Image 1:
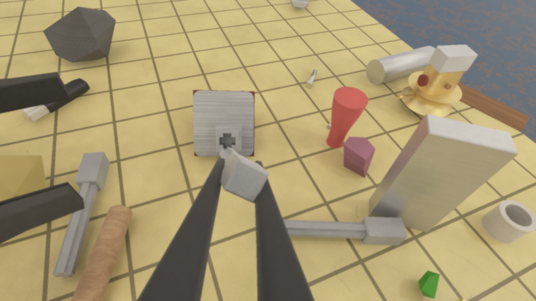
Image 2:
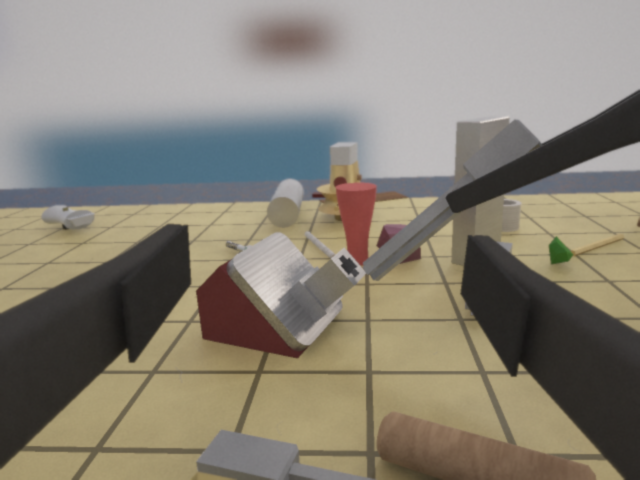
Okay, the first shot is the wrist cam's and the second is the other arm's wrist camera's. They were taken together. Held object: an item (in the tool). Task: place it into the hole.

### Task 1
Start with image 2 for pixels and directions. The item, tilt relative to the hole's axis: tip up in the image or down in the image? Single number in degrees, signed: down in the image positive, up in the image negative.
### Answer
1
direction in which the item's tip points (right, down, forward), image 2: [-0.69, 0.63, 0.36]
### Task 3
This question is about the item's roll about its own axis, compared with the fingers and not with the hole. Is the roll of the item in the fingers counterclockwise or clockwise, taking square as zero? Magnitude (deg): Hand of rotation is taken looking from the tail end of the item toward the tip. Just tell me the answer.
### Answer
clockwise, 23°
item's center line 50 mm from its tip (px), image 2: (454, 201)
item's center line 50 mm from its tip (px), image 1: (235, 165)
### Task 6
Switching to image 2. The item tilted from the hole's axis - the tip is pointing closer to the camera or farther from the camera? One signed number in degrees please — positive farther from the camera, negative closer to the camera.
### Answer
-8
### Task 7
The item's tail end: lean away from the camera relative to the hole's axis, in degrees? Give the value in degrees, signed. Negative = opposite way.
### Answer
8
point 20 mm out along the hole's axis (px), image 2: (378, 241)
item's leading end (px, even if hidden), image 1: (227, 153)
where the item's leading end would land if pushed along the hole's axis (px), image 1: (227, 152)
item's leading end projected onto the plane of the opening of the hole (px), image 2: (361, 279)
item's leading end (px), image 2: (369, 272)
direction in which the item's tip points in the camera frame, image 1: [-0.23, -0.12, 0.97]
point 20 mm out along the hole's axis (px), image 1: (225, 144)
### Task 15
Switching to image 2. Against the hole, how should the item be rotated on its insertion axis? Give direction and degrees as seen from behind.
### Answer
Anticlockwise 27°
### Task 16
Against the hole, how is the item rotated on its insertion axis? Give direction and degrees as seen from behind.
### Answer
Clockwise 27°
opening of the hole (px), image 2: (349, 266)
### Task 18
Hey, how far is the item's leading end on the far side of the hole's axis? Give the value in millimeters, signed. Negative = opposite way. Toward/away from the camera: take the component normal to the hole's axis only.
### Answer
1
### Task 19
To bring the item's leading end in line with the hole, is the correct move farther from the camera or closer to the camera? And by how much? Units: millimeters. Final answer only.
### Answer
closer, 1 mm
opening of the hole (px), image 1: (227, 141)
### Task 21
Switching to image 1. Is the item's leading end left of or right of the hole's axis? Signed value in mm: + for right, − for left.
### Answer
0
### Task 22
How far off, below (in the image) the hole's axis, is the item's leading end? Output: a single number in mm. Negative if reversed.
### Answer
8
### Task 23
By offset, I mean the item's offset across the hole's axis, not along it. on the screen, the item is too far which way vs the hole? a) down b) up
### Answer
a
